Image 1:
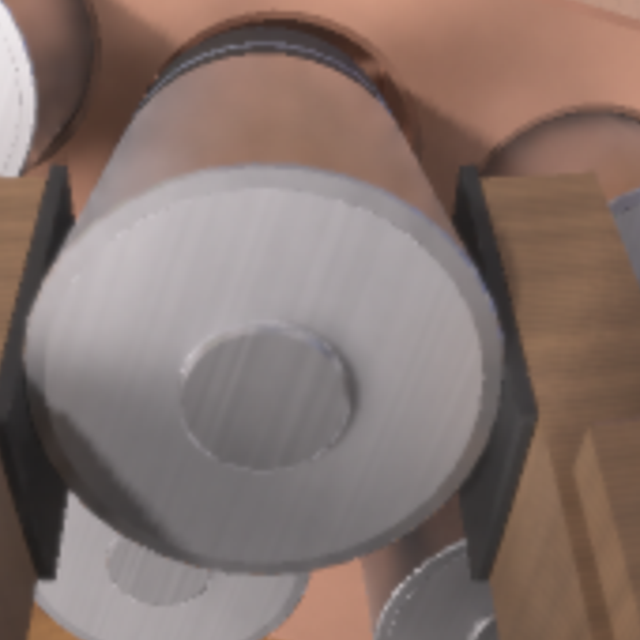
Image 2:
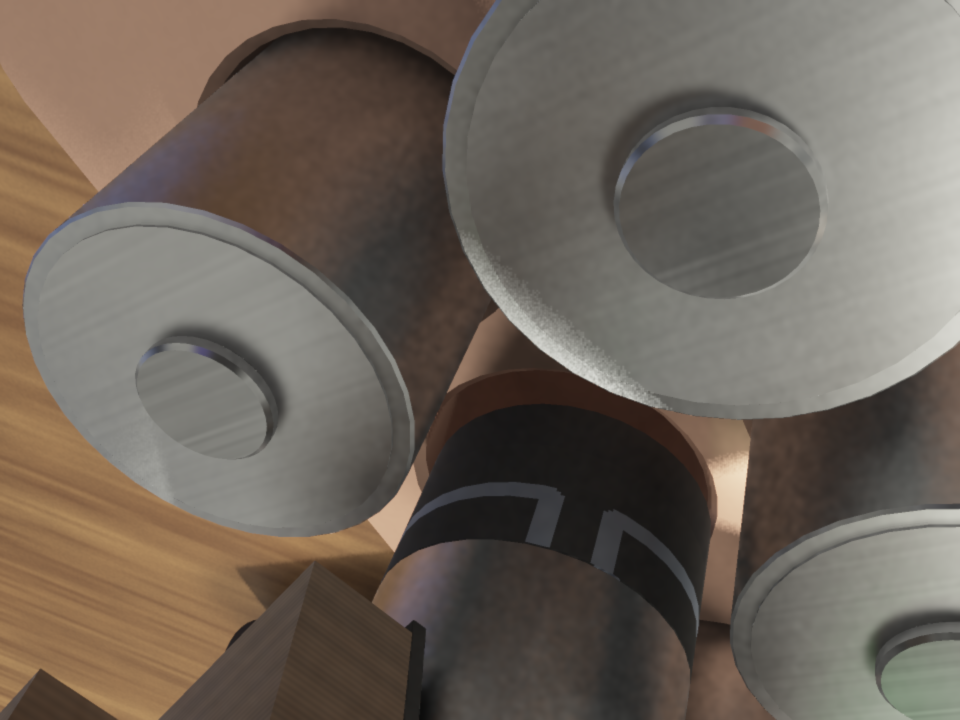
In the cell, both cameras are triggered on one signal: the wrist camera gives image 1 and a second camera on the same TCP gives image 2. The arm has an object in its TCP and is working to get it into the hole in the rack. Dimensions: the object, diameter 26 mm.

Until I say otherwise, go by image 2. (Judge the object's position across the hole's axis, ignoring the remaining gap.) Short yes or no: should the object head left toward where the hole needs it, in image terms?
Yes

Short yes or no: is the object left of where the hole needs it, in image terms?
No

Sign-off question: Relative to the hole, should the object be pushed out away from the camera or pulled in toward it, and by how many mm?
In toward the camera, 0.7 mm
